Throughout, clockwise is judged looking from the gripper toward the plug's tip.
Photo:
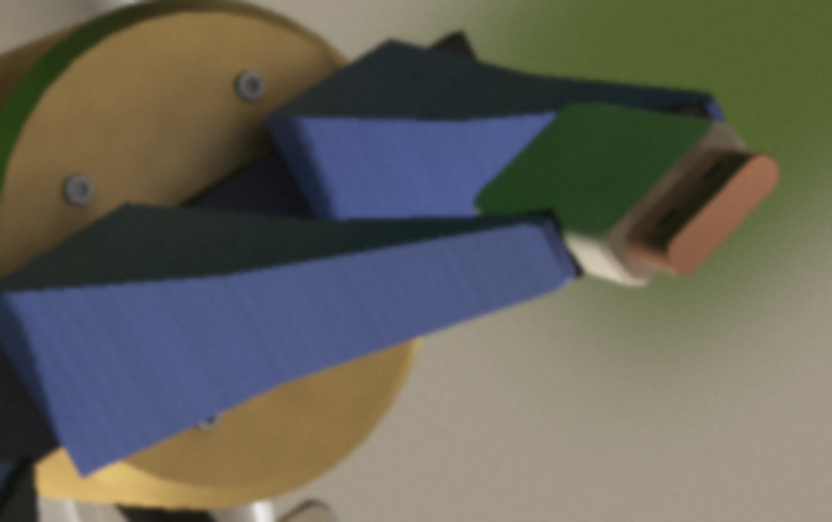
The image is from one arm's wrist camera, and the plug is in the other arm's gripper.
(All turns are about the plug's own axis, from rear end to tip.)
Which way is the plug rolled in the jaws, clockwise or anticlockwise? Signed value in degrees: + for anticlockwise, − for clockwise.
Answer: -15
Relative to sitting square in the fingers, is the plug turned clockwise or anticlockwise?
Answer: Clockwise
